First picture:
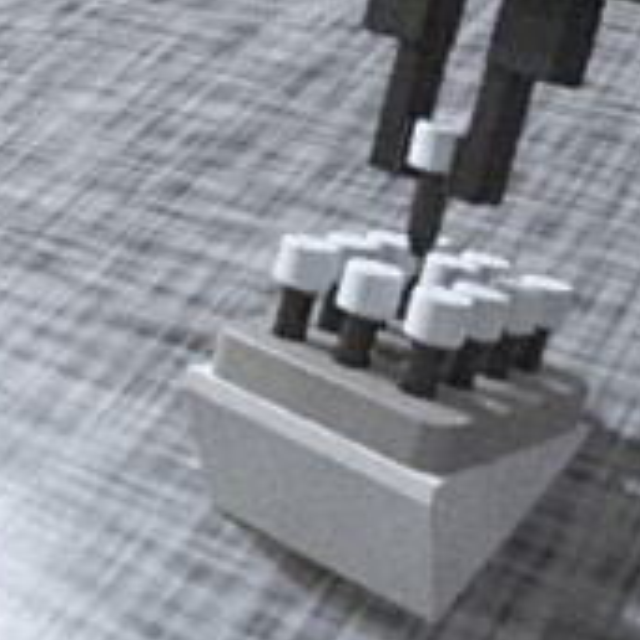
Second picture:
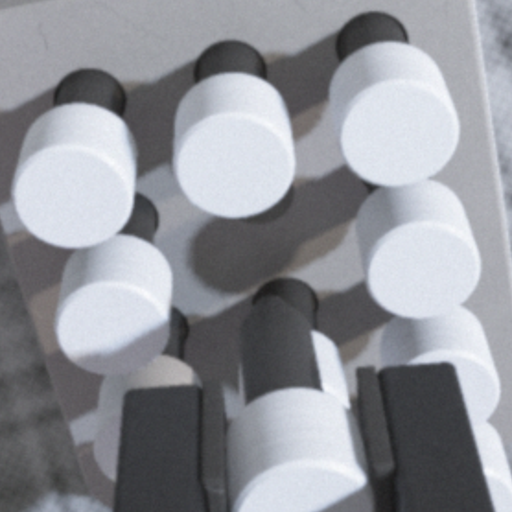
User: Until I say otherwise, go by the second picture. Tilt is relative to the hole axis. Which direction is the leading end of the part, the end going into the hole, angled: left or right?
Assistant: left
